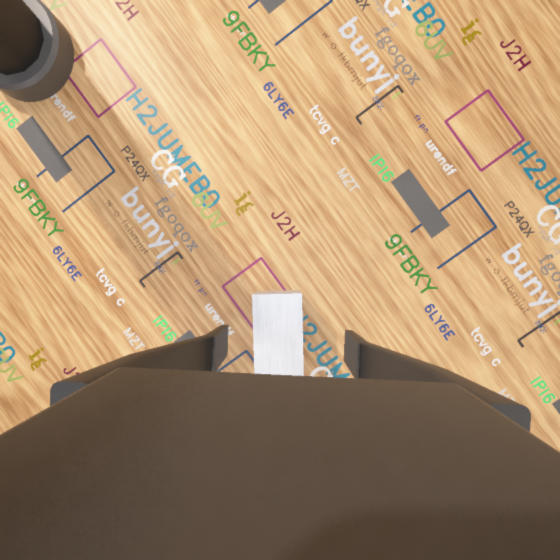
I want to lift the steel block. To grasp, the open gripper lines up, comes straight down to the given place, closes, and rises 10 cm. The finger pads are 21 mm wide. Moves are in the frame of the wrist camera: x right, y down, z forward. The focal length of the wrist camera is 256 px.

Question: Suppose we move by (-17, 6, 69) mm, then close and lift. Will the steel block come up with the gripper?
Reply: Yes
